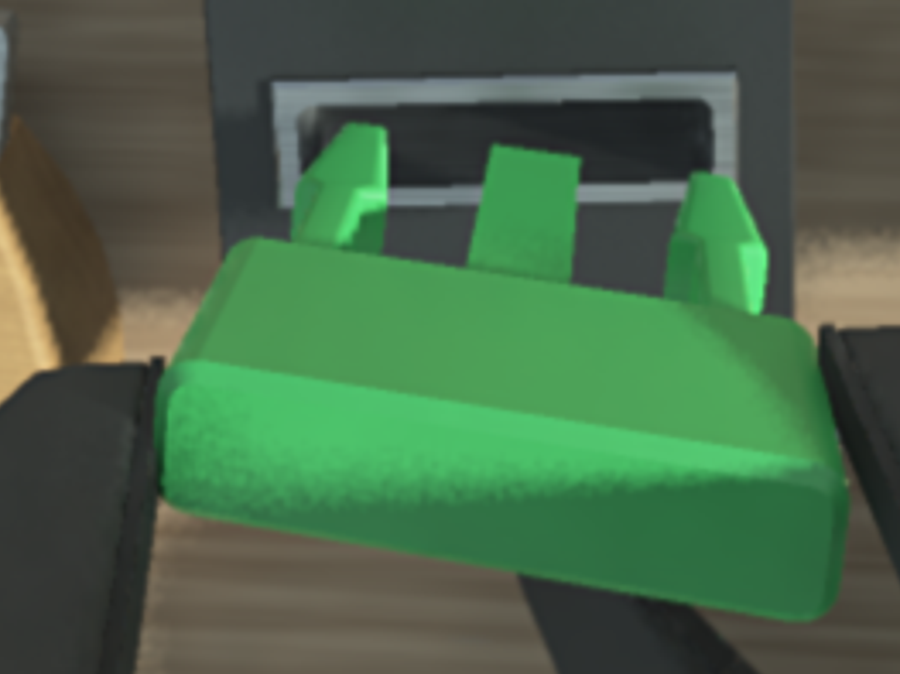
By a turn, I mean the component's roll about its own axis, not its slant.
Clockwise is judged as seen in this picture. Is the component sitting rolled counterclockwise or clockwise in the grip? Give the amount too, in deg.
clockwise, 8.2°
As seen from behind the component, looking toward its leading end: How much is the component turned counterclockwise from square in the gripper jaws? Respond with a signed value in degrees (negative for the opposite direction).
-8.2
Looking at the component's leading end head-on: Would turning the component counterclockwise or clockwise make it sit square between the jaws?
clockwise
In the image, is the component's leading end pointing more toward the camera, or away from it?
away
